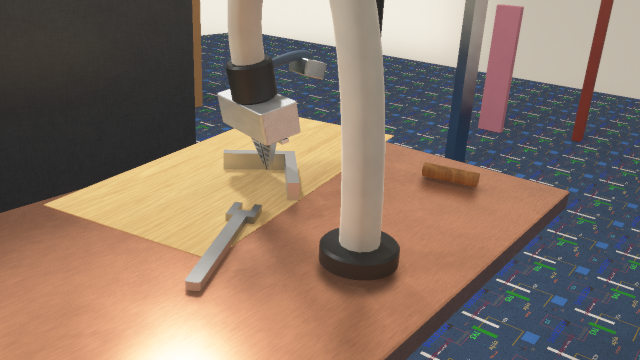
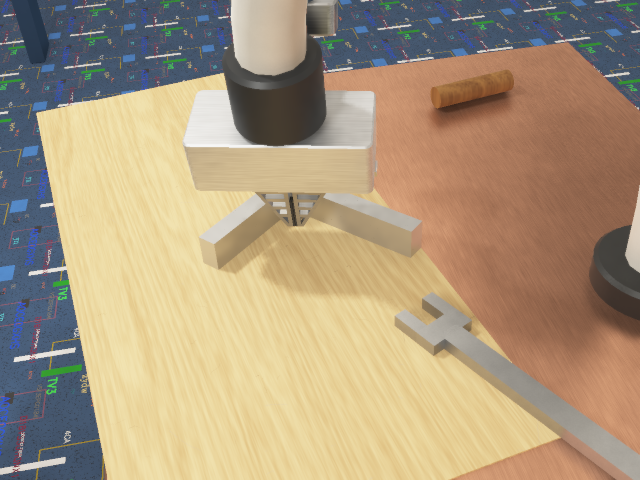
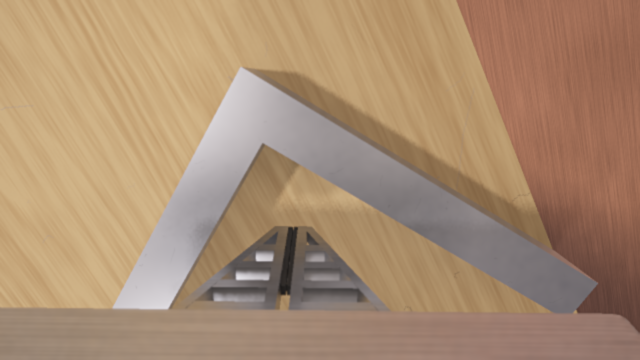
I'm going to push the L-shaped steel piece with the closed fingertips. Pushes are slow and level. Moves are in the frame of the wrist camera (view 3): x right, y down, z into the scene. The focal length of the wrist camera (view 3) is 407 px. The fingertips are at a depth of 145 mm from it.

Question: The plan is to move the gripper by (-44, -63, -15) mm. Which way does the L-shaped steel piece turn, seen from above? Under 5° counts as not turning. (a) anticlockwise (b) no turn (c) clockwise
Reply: c

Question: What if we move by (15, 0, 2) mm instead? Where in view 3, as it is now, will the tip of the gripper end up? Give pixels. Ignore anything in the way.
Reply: (334, 230)

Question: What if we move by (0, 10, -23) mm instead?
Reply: (288, 275)

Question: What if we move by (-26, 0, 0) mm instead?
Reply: (219, 231)
